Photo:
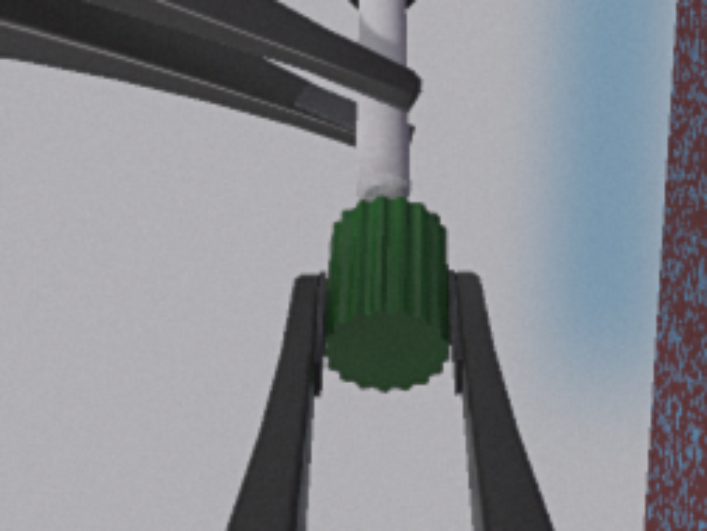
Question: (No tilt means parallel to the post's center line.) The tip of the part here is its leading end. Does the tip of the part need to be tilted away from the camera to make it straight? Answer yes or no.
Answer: no

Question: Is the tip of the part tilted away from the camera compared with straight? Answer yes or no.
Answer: yes

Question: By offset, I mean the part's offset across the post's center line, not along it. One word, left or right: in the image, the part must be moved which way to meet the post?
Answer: left

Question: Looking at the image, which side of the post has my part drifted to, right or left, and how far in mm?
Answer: Right, 0.7 mm

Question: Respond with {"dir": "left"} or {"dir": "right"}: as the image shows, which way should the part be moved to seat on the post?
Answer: {"dir": "left"}

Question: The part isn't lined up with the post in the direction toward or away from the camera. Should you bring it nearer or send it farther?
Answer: Farther
